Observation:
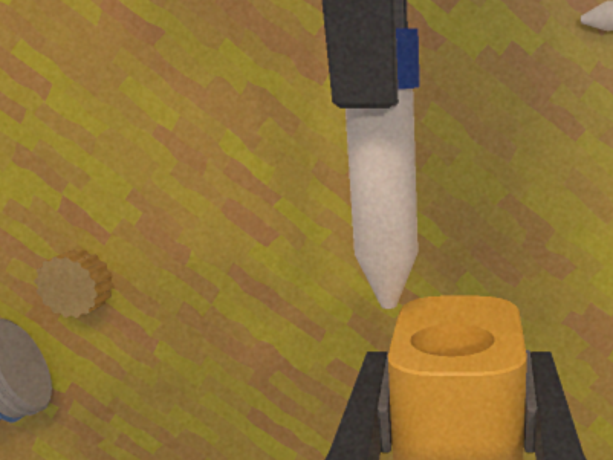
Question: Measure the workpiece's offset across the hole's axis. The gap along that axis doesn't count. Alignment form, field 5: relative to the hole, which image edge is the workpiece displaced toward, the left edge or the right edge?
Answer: Left edge
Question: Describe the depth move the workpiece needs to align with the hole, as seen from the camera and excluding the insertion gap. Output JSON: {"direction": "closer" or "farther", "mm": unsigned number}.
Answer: {"direction": "closer", "mm": 13.3}
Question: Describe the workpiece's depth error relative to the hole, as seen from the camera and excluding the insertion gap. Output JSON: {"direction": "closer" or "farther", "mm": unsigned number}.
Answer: {"direction": "farther", "mm": 13.3}
